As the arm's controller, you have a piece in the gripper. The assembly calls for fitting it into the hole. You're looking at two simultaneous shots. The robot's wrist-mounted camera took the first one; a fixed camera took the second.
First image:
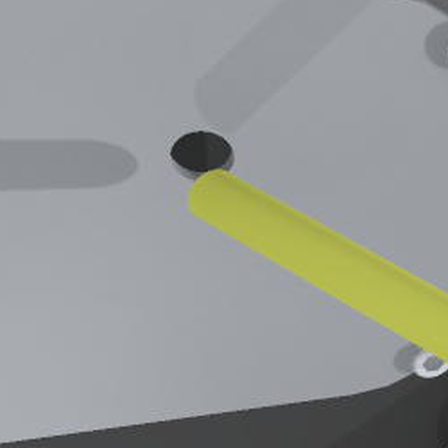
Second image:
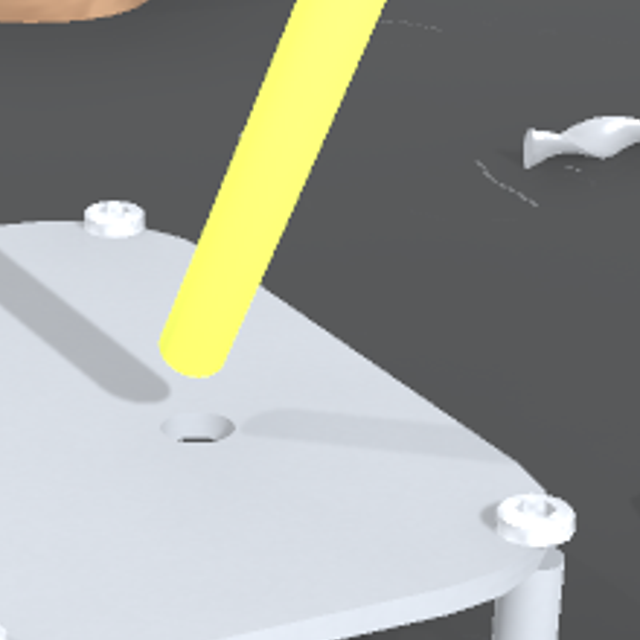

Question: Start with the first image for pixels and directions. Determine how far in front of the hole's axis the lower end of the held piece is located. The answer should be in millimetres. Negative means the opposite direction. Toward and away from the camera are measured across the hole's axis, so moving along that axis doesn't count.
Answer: -0.7
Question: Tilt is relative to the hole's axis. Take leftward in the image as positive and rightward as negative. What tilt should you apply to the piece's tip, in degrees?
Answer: -32°
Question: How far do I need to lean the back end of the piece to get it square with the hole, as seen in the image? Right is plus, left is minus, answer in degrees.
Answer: -32°
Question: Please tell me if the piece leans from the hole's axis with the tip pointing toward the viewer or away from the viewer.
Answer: Toward
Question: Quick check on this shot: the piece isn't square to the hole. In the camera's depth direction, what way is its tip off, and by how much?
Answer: Toward the camera, 5°
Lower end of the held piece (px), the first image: [212, 194]
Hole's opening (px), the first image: [202, 156]
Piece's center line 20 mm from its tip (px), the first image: [353, 274]
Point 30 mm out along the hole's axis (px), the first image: [239, 317]
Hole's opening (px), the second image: [197, 427]
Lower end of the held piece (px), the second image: [192, 349]
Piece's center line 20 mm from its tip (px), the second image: [262, 185]
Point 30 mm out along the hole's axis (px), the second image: [204, 67]
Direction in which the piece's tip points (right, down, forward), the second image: [-0.23, 0.48, 0.85]
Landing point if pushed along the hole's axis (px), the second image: [191, 429]
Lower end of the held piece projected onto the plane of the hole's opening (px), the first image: [204, 162]
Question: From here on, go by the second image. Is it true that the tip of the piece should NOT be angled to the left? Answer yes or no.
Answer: yes
